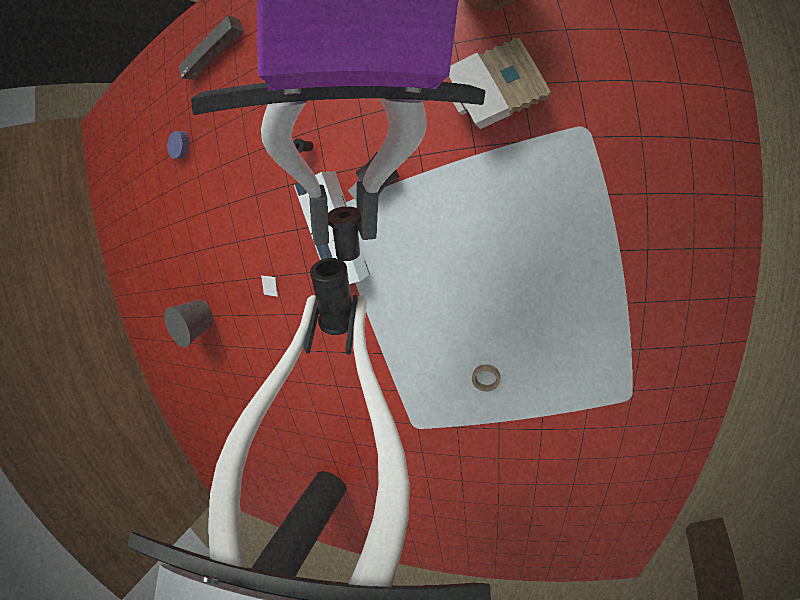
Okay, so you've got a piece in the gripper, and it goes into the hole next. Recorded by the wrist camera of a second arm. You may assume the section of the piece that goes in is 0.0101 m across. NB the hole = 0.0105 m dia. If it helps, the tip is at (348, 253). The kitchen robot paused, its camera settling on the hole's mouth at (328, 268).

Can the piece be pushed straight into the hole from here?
Not yet. Shift the piece 9.0 mm to the left and 4.2 mm nearer to the camera. Then slide it straight in.
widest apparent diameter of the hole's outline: 25 px
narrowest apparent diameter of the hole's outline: 15 px
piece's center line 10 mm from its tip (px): (345, 233)
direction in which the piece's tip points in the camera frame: [0.00, 0.72, 0.70]
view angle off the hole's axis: 52.5 deg
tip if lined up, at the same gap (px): (327, 262)
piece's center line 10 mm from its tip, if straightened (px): (345, 233)
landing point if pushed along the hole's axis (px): (348, 259)
